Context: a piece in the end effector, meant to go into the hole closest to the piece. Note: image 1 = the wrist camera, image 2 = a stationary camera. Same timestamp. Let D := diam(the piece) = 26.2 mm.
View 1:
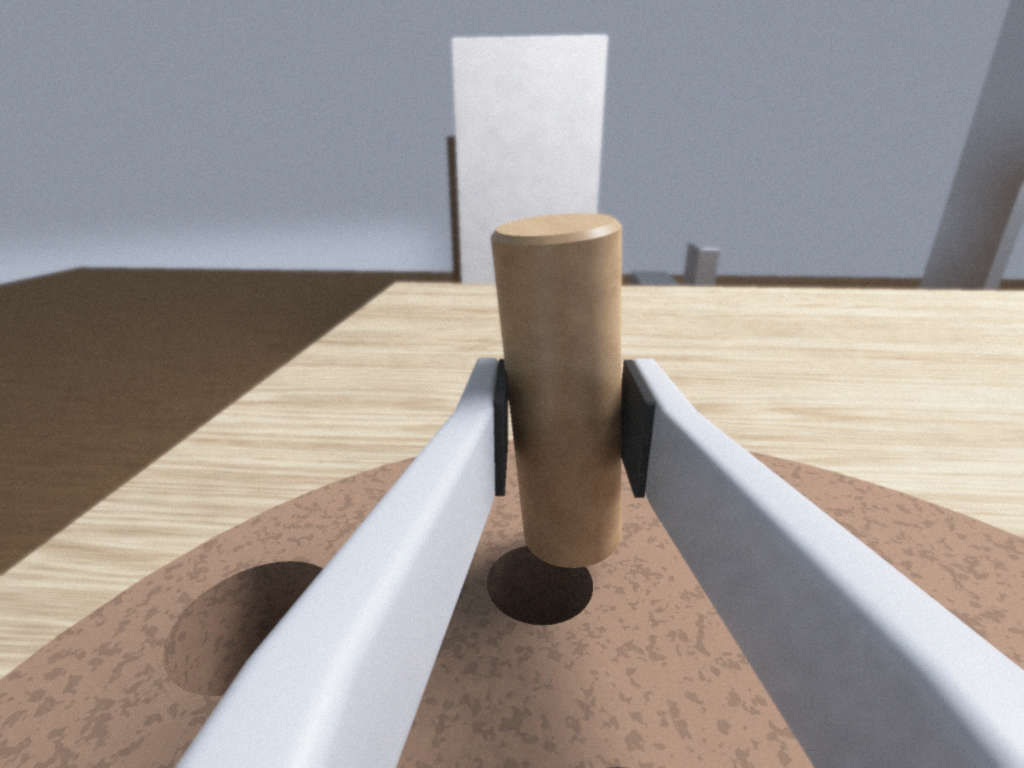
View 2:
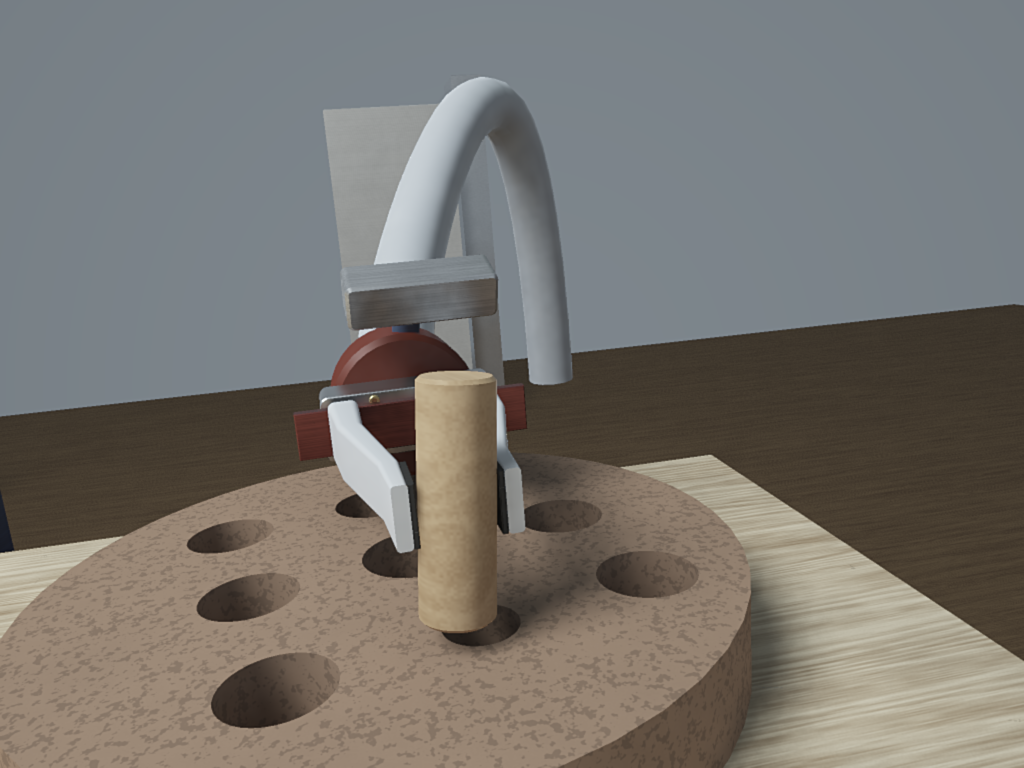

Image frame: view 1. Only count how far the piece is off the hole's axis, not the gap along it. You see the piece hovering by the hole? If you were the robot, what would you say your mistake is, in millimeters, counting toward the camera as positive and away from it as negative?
-9 mm
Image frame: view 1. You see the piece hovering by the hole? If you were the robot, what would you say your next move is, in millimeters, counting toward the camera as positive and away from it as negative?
+9 mm
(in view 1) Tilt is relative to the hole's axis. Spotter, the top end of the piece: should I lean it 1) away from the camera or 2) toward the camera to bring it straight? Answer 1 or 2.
1
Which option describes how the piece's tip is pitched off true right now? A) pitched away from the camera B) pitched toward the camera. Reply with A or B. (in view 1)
A
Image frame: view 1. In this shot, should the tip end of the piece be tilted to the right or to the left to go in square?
It should be tilted to the left.
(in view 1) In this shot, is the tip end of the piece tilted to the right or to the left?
It's tilted to the right.
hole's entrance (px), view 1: [539, 581]
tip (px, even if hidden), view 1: [572, 534]
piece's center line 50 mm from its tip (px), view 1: [562, 367]
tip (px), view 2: [458, 617]
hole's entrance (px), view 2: [481, 624]
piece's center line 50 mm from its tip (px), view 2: [456, 472]
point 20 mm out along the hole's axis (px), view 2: [476, 571]
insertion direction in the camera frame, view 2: [0.07, 0.97, 0.22]
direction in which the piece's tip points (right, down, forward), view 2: [0.00, 0.99, 0.14]
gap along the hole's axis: 9 mm
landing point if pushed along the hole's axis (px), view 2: [460, 641]
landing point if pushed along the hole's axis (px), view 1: [570, 559]
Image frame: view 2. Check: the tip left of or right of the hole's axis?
left
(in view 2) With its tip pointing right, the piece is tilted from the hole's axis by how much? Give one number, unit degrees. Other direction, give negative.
-4.8
